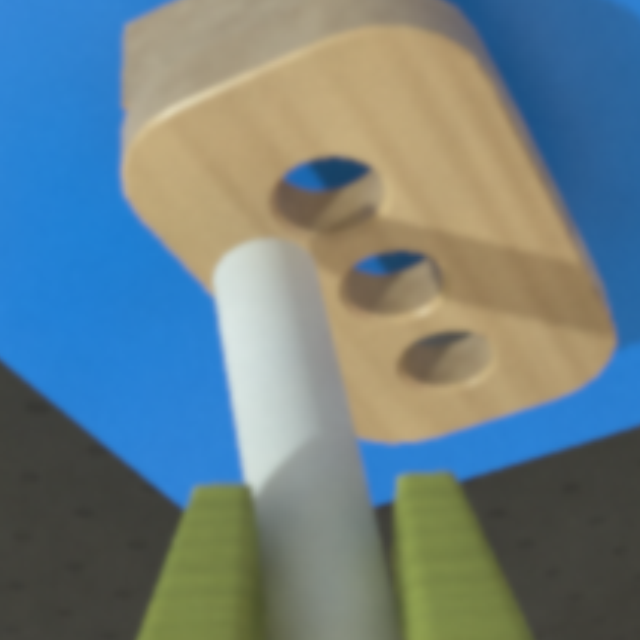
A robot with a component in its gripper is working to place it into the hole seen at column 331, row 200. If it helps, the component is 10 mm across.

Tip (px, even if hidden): (264, 273)
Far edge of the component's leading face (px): (268, 305)
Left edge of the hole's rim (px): (275, 205)
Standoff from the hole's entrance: 0.70 cm
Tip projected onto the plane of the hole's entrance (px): (260, 220)

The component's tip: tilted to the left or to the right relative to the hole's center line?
Left

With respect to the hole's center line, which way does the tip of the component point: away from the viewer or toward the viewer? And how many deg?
Away, 5 degrees

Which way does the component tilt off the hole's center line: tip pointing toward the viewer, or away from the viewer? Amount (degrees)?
Away, 5 degrees

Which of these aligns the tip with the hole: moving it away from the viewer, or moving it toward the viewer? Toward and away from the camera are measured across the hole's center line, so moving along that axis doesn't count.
Toward

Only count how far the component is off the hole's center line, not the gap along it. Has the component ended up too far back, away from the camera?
Yes
